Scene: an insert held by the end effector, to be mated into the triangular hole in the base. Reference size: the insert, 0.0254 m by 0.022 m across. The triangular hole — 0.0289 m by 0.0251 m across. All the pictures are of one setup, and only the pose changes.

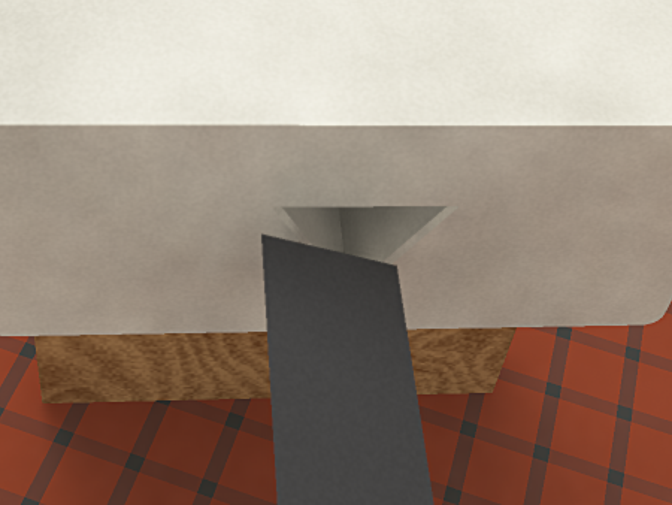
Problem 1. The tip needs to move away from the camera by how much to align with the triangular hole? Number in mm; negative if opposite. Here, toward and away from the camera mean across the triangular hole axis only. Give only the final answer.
1.5
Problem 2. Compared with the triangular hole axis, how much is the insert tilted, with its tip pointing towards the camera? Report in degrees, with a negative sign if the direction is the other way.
1
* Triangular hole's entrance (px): (360, 240)

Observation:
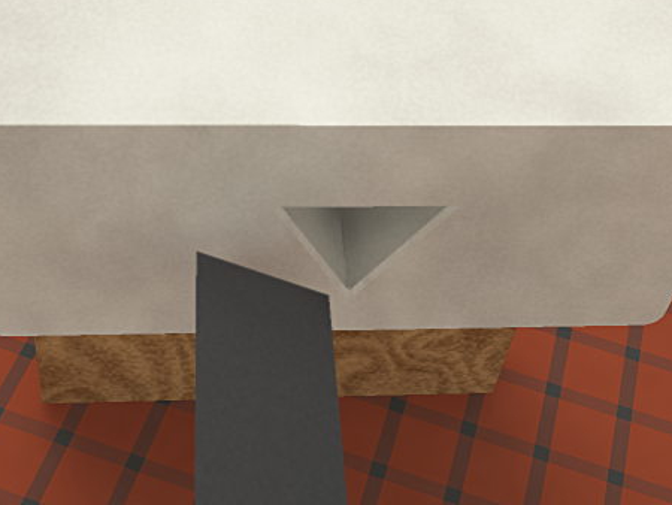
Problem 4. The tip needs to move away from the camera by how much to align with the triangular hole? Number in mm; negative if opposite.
3.1
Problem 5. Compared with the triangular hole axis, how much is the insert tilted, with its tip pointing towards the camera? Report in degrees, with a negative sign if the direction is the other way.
0
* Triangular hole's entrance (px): (360, 240)

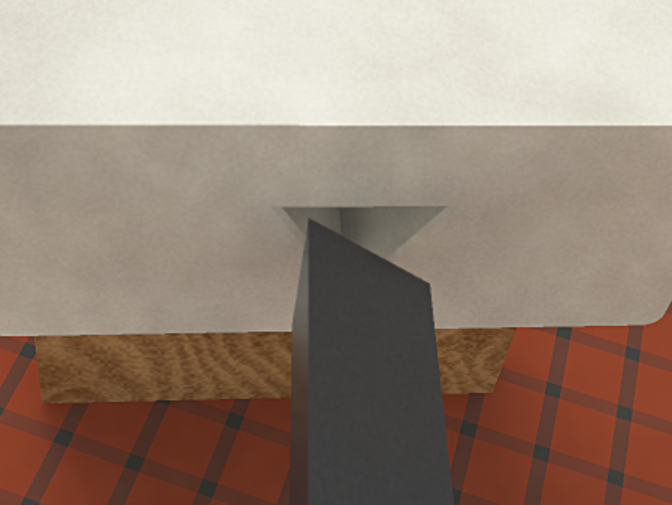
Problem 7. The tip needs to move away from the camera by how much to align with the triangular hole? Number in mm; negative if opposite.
2.7
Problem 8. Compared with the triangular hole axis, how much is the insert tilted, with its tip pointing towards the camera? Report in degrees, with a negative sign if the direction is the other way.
-9
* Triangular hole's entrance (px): (360, 240)
